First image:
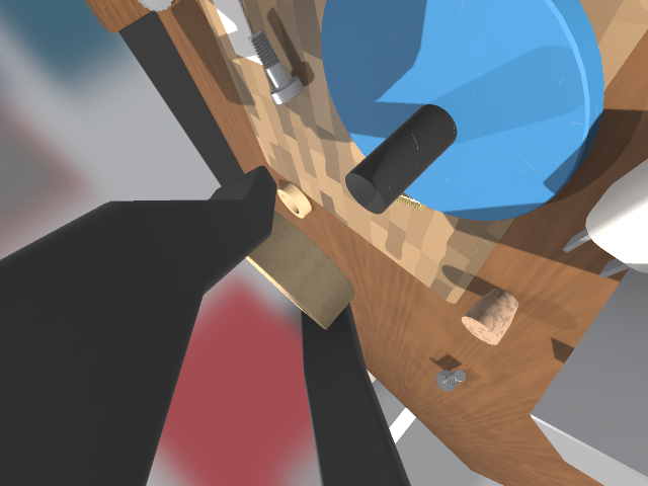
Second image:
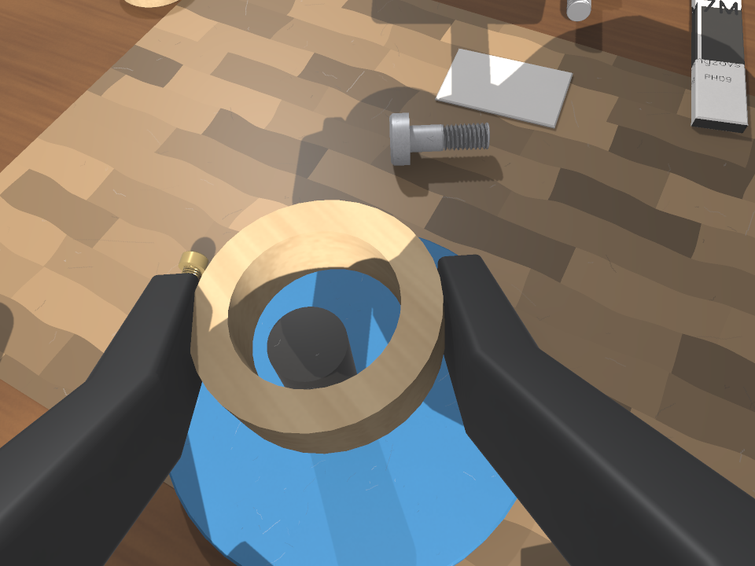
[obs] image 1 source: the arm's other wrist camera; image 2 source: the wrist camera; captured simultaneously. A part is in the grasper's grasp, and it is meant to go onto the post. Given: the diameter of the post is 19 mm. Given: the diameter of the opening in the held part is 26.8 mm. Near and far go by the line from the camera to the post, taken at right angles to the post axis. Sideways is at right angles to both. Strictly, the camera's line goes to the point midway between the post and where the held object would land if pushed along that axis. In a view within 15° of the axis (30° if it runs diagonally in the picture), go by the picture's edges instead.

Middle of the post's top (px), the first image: (364, 194)
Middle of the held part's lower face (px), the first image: (303, 250)
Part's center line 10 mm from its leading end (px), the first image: (279, 275)
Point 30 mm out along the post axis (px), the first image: (305, 250)
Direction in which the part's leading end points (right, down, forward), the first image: [0.66, -0.72, 0.21]
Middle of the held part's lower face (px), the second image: (329, 337)
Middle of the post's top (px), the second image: (307, 342)
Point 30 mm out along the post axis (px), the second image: (281, 279)
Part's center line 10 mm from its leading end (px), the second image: (316, 311)
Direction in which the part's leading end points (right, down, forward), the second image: [0.12, 0.48, 0.87]
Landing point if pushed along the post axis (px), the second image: (349, 400)
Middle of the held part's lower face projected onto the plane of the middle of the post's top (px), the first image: (380, 177)
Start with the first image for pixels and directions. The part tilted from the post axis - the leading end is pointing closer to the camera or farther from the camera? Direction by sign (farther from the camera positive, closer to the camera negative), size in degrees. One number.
-2
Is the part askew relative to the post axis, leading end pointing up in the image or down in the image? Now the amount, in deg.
3° up
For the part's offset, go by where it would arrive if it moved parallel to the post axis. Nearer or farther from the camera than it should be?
nearer
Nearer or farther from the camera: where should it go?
farther
